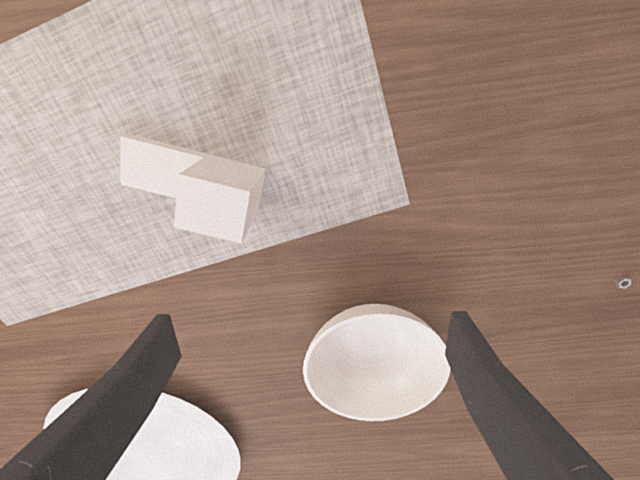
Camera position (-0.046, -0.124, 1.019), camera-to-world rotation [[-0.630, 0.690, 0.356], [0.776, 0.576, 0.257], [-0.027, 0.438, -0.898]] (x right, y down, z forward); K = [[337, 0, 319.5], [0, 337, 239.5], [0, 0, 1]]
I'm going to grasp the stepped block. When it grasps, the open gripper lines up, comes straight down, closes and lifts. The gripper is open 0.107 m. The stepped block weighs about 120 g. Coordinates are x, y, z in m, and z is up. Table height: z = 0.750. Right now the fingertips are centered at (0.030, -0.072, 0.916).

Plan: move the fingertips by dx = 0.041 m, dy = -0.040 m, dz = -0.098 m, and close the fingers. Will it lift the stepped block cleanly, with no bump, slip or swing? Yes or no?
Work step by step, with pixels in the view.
Open fingertips: (154, 241) and (313, 238)
Their height above the table: 0.069 m
Way in: clear.
Between the pads: nothing. They close 0.008 m short of it.
Answer: No

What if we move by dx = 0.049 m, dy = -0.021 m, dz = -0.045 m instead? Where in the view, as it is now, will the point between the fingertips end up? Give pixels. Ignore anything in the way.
(228, 313)

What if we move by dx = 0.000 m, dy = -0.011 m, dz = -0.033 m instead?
(295, 275)
